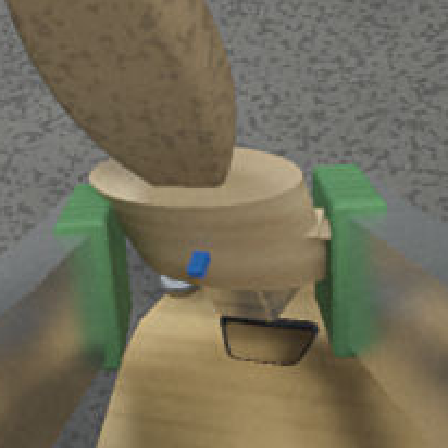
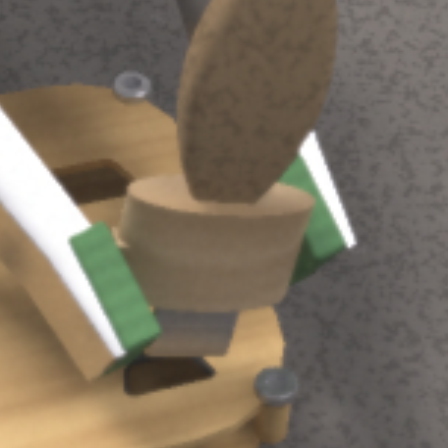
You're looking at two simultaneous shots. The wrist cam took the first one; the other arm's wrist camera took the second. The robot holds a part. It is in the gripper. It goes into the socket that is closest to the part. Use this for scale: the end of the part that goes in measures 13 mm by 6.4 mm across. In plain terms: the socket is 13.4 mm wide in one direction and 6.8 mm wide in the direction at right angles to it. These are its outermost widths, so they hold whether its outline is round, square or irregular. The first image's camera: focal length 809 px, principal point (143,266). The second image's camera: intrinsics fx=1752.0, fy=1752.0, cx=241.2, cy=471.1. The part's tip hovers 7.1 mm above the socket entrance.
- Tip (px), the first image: (252,300)
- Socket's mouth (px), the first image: (266,339)
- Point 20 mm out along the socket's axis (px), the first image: (259,253)
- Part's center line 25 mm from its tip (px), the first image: (194,187)
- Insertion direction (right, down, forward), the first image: [0.16, 0.61, 0.78]
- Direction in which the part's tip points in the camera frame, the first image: [0.37, 0.56, 0.74]
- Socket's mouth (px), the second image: (164,368)
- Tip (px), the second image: (181,342)
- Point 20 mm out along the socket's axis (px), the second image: (168,276)
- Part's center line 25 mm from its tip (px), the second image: (219,207)
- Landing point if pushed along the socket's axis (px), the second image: (179,374)
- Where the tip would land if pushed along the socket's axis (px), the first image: (255,327)
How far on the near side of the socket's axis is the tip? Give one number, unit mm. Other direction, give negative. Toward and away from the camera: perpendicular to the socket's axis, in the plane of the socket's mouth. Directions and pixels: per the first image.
-2.1
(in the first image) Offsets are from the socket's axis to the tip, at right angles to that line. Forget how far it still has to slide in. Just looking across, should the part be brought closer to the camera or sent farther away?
closer
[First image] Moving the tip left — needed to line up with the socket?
No
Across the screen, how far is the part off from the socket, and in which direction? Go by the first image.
1.4 mm to the left
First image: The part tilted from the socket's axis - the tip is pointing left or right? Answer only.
Right
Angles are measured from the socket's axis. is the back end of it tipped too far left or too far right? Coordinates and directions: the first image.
left
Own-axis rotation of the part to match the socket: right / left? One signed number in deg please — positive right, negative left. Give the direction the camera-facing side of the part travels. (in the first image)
8
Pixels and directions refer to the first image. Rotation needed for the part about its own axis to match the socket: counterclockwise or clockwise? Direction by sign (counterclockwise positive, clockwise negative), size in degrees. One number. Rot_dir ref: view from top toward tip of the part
8
